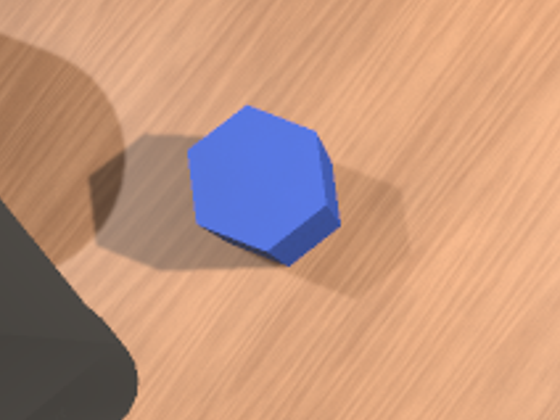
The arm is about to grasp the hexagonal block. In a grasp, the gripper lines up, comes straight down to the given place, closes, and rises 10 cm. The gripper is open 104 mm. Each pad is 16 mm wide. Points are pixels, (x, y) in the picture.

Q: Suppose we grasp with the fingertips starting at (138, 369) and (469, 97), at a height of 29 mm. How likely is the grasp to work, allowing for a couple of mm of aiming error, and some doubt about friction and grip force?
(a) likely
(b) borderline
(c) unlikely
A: b
